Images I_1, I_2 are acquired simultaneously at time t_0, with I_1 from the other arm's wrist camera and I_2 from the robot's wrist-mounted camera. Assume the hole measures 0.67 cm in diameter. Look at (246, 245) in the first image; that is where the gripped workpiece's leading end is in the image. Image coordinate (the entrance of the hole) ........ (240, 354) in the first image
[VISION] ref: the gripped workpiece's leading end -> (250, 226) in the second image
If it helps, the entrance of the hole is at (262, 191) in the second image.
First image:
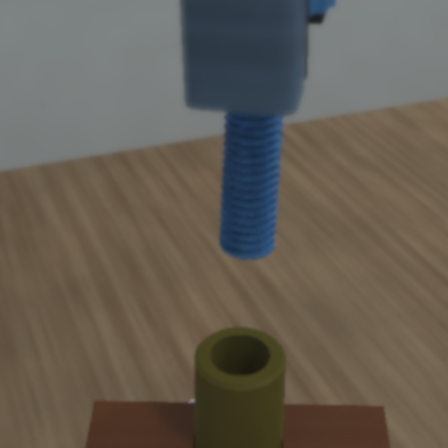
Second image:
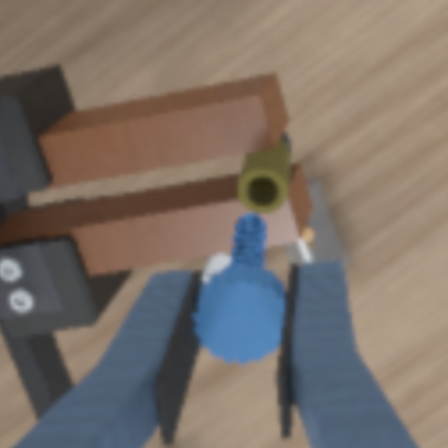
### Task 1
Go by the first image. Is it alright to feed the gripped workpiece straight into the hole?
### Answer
No. Move the gripped workpiece 0.001 m away from the camera. Then guide it straight in.
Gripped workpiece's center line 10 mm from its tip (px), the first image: (251, 158)
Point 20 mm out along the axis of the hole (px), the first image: (243, 195)
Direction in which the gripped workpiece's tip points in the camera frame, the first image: [-0.05, 0.96, 0.28]
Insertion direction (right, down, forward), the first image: [-0.02, 0.95, 0.31]
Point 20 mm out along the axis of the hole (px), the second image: (255, 234)
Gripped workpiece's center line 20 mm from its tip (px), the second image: (245, 281)
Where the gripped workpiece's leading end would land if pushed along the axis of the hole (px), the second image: (256, 195)
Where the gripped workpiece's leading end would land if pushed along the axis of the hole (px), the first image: (244, 363)

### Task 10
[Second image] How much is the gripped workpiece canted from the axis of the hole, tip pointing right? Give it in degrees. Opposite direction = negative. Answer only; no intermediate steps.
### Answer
-2

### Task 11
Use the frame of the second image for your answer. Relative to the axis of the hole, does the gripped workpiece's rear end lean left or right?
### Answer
Right

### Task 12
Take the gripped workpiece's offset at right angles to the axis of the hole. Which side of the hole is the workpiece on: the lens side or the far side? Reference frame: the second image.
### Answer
the far side

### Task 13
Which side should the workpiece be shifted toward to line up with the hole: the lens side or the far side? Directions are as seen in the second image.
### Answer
the lens side
